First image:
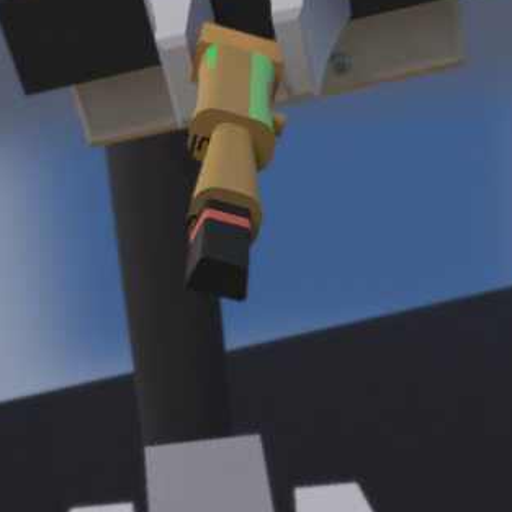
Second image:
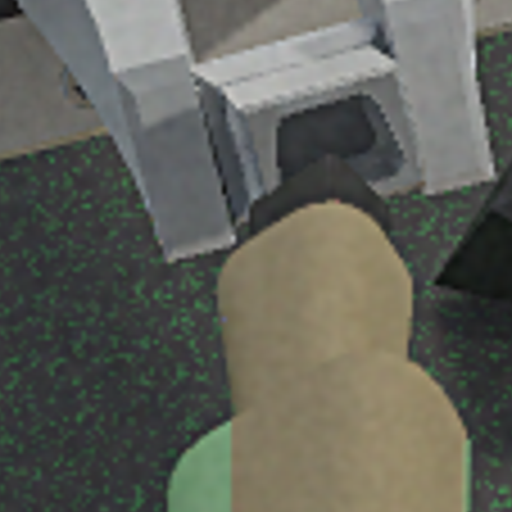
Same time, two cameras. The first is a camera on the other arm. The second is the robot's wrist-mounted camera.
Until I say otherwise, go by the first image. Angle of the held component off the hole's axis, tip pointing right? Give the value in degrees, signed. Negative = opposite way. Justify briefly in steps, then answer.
Tip at (219, 278)
50 mm back along its center line: (232, 120)
If it were straight, that would be at (187, 85)
The difference has a component of 40.6 px right
At about 6.48 px/mm, that's 40.6 / 6.48 = 6.3 mm
Its tail end leans asin(6.3 / 50) = 7° that way, so its tip points left
So: -7
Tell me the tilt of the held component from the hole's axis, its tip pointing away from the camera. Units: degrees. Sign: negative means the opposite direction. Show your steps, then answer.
Tip at (219, 278)
50 mm back along its center line: (232, 120)
If it were straight, that would be at (187, 85)
The difference has a component of 38.6 px away from the camera
At about 6.11 px/mm, that's 38.6 / 6.11 = 6.3 mm
Its tail end leans asin(6.3 / 50) = 7° that way, so its tip points towards the camera
So: -7
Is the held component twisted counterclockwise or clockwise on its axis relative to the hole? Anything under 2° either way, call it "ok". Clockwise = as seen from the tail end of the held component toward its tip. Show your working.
Across its tip, its midline runs from (189, 270) to (249, 286)
Matched to the hole, that would run from (188, 279) to (251, 277)
So it's rolled about 19° counterclockwise
So: Counterclockwise
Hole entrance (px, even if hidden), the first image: (204, 468)
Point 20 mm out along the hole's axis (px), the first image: (189, 340)
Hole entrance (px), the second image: (334, 147)
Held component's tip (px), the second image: (313, 212)
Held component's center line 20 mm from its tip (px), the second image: (315, 322)
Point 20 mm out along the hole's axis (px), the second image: (370, 181)
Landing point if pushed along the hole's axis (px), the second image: (267, 156)
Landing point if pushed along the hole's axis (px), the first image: (249, 458)
